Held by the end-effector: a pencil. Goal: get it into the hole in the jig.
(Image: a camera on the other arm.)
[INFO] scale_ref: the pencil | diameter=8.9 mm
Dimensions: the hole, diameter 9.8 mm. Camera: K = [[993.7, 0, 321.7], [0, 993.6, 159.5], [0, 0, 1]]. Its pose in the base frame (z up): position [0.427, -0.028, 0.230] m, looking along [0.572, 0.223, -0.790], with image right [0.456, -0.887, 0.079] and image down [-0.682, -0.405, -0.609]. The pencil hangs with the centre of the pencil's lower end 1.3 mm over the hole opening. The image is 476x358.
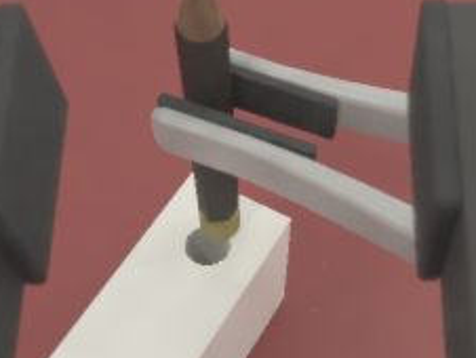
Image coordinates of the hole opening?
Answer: [207, 245]
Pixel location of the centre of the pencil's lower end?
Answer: [220, 224]
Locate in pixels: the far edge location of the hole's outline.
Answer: [207, 227]
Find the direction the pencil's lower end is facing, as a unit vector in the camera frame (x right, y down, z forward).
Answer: [-0.04, 0.52, 0.85]
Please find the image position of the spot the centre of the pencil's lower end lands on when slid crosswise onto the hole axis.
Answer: [207, 242]
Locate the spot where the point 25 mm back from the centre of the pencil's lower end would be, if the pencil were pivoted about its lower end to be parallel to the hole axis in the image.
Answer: [220, 156]
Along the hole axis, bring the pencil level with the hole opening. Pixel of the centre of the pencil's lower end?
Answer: [220, 228]
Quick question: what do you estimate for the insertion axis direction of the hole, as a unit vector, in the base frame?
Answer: [0.00, 0.00, -1.00]
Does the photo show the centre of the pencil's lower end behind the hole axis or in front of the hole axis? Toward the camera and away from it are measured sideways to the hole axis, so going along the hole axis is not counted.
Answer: Behind
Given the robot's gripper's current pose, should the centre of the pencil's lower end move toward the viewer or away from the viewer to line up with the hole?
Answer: Toward
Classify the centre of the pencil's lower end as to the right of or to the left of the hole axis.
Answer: Right
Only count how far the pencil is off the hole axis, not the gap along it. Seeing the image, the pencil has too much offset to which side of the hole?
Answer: The right
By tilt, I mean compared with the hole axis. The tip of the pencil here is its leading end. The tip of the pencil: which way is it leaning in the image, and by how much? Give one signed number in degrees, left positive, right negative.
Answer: -3°
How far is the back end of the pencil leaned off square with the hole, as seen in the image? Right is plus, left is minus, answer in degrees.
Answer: -3°
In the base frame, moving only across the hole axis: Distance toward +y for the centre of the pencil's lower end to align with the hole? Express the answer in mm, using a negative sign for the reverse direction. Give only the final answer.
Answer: 0.0
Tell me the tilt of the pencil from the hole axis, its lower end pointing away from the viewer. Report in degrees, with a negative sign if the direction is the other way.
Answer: 6
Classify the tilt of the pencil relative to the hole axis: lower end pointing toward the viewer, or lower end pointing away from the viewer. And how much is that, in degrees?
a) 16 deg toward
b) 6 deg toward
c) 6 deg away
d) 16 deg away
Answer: c
